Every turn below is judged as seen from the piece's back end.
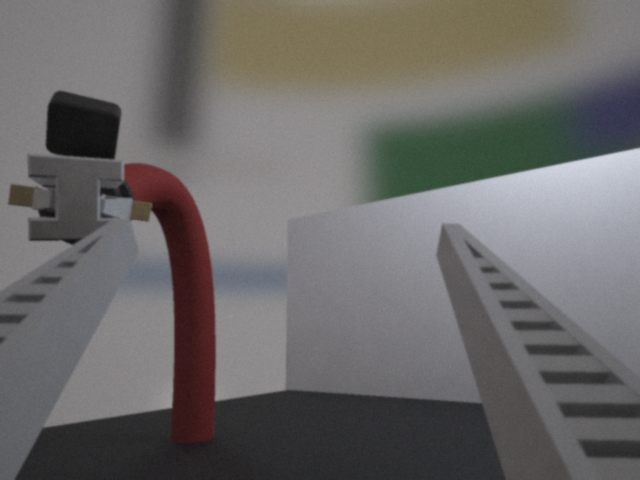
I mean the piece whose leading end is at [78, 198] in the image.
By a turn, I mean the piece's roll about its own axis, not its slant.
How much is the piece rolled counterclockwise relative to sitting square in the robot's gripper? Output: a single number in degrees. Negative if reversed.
-7
